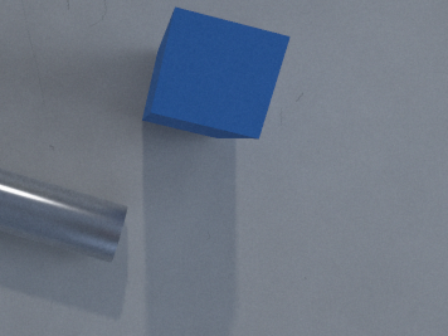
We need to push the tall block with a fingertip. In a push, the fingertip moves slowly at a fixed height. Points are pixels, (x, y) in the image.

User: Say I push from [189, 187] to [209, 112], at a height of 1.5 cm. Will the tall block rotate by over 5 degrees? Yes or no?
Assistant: Yes

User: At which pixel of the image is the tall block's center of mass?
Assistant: [200, 87]

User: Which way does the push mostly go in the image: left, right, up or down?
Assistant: up
